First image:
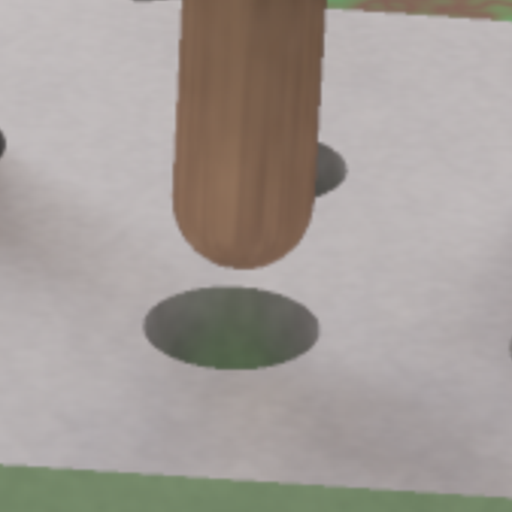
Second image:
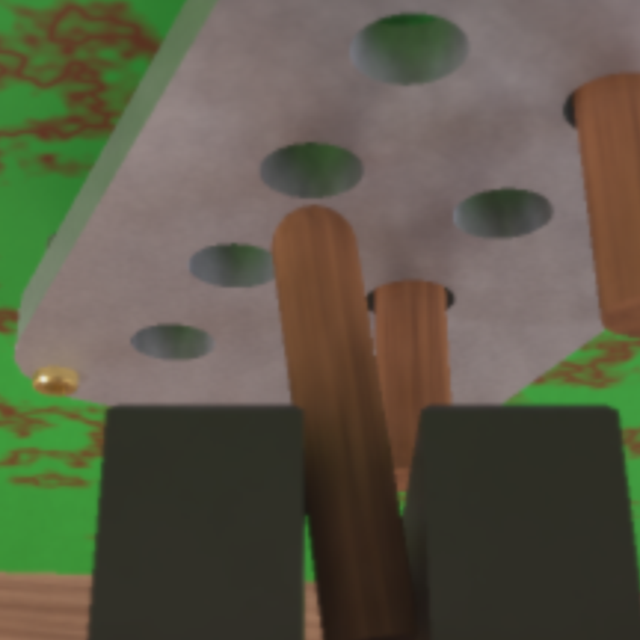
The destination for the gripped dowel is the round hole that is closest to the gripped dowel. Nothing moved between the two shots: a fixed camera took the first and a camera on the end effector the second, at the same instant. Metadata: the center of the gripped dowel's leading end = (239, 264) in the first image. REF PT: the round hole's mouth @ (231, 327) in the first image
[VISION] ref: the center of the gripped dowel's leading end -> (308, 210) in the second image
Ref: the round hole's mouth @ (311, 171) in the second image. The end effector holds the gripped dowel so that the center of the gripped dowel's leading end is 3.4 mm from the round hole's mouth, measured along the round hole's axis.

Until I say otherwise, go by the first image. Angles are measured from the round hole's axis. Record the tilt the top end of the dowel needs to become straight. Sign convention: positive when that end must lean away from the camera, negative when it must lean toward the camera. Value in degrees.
-8°

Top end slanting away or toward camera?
away

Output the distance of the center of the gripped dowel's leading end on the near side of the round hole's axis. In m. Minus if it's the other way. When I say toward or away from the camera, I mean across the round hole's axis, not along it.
0.000

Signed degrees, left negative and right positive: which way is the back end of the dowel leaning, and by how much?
+2°

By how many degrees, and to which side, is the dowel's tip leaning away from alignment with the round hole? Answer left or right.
2 degrees, left
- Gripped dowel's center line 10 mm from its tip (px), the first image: (251, 57)
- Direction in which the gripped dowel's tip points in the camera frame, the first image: [-0.10, 0.93, 0.36]
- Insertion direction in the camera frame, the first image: [-0.08, 0.87, 0.49]
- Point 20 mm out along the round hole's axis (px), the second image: (312, 412)
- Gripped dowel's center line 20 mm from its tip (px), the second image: (346, 464)
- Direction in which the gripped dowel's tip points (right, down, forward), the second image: [-0.13, -0.87, 0.47]
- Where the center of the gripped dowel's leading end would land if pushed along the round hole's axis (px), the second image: (308, 173)
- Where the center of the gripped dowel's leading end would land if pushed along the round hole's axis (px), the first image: (237, 329)

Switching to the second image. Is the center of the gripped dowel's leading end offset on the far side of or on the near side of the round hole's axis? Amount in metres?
0.000 m

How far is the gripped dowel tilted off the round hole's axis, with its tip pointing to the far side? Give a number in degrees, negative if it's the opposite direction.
-4

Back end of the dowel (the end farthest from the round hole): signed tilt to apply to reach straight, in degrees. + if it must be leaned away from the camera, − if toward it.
-4°
